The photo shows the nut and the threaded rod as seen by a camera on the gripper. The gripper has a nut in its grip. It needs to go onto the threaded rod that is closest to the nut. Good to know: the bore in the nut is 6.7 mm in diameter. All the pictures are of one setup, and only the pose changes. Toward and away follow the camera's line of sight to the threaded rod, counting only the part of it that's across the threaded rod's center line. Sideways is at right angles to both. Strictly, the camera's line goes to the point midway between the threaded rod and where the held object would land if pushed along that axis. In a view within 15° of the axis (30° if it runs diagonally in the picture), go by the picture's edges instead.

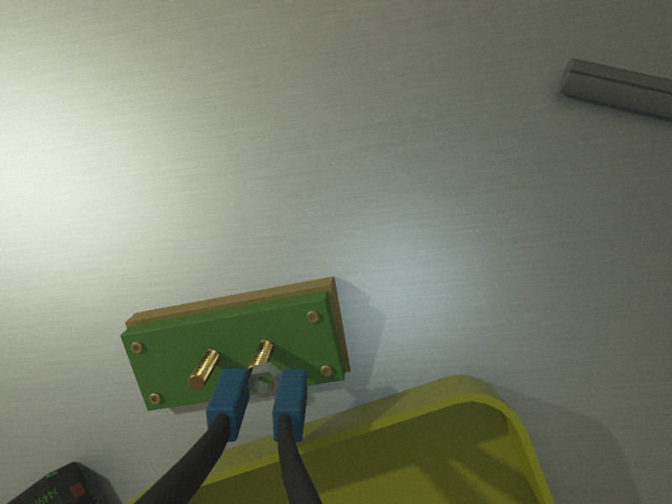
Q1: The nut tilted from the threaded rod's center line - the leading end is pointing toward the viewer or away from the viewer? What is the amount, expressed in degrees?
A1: 6 degrees toward
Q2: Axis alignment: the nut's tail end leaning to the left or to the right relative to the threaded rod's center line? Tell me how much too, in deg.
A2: 5 degrees right
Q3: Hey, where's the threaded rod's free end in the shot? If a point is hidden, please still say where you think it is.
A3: (255, 373)
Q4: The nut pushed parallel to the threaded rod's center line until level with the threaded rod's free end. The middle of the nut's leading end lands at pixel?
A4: (267, 371)

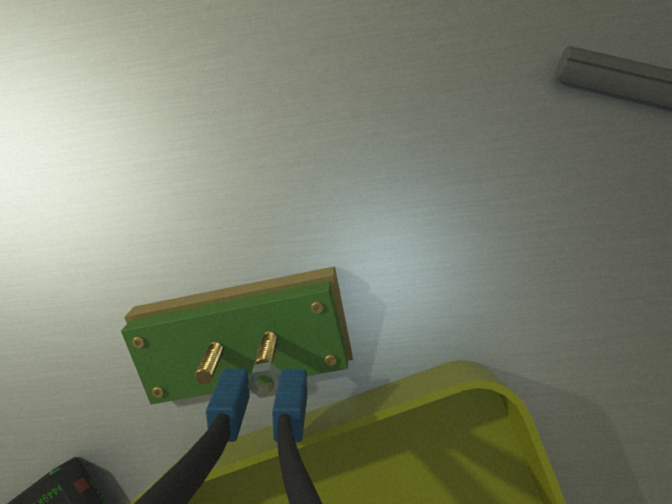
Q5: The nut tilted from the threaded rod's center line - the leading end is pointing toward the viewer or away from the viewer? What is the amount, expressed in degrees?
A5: 0 degrees
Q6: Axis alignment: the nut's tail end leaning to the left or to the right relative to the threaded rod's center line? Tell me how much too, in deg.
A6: 0 degrees
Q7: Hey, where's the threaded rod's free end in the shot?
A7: (262, 366)
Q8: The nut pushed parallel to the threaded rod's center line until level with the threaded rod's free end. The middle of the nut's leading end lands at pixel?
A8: (268, 369)

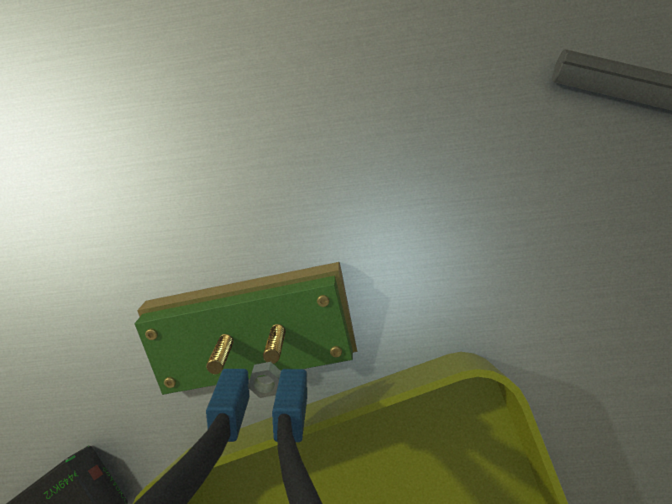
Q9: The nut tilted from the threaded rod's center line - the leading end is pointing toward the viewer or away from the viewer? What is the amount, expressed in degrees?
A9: 0 degrees
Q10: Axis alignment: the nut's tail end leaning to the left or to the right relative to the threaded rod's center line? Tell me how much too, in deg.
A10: 0 degrees
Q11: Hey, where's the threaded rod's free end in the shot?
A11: (271, 356)
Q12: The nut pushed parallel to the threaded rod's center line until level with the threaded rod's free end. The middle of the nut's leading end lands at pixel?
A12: (271, 357)

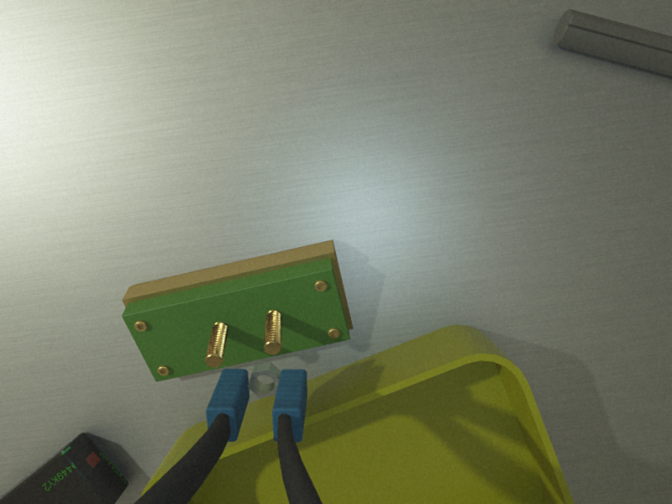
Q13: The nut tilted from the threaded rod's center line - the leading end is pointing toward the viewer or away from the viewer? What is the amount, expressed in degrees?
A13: 8 degrees away
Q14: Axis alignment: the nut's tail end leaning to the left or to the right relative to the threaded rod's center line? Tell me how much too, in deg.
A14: 6 degrees left
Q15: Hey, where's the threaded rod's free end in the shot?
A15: (272, 348)
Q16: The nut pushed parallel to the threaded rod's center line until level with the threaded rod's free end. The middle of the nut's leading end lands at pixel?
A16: (267, 356)

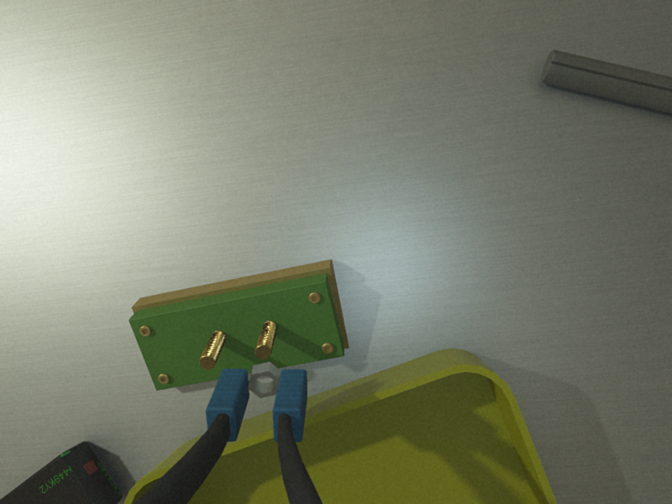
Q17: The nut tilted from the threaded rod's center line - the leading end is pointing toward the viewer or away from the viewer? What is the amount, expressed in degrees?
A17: 3 degrees toward
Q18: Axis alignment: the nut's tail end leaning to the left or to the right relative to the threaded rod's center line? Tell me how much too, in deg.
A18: 5 degrees right
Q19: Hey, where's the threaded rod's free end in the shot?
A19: (262, 352)
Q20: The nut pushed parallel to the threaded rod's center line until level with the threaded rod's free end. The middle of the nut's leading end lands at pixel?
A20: (271, 352)

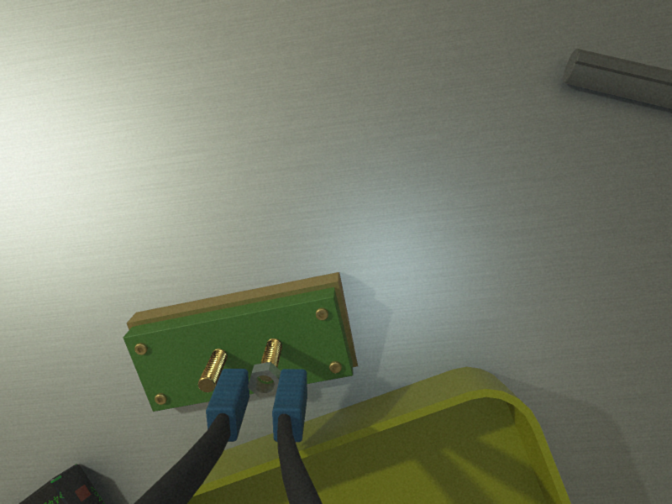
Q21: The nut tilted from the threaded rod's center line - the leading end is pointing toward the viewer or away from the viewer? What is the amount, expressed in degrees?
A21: 0 degrees
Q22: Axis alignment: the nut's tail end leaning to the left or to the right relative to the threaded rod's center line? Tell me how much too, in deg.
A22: 0 degrees
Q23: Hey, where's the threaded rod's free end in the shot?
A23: (266, 374)
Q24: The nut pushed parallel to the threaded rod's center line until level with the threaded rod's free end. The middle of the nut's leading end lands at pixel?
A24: (266, 374)

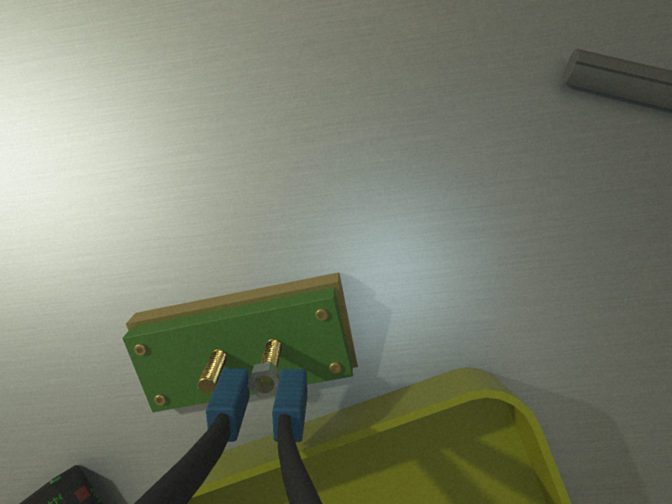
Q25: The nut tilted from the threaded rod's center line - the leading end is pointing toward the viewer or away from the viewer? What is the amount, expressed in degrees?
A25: 0 degrees
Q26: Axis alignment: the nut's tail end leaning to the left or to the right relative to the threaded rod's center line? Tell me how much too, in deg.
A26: 0 degrees
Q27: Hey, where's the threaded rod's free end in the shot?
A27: (266, 375)
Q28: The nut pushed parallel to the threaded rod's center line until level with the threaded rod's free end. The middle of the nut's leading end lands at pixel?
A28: (266, 375)

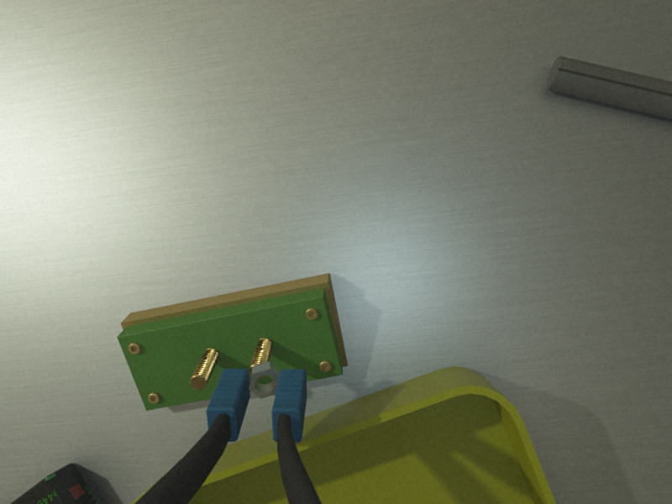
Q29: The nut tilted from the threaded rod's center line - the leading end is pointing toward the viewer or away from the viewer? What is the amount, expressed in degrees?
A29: 4 degrees away
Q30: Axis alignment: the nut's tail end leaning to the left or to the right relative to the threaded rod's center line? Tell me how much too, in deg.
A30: 10 degrees right
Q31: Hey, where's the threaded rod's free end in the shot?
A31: (257, 372)
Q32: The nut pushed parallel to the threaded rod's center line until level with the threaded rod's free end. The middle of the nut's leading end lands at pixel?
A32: (266, 369)
